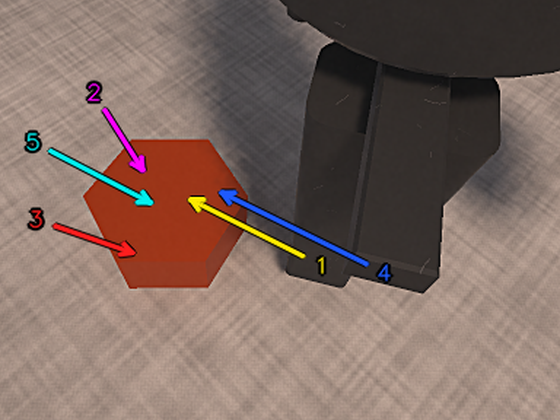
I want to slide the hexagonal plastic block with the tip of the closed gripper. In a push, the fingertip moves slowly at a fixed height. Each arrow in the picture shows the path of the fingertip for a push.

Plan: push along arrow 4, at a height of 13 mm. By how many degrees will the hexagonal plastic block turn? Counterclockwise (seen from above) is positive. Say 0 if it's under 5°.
19
